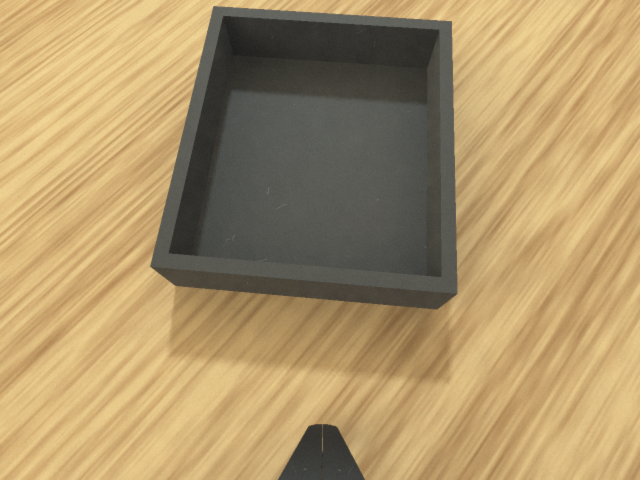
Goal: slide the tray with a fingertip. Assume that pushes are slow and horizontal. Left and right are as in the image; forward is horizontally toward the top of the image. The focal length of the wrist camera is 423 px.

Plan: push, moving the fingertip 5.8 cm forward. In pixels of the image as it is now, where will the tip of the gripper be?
(321, 227)

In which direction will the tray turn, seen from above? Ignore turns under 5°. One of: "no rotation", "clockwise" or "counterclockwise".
no rotation

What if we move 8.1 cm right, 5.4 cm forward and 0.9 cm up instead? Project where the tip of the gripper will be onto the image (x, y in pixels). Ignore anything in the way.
(608, 230)

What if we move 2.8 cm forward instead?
(322, 327)
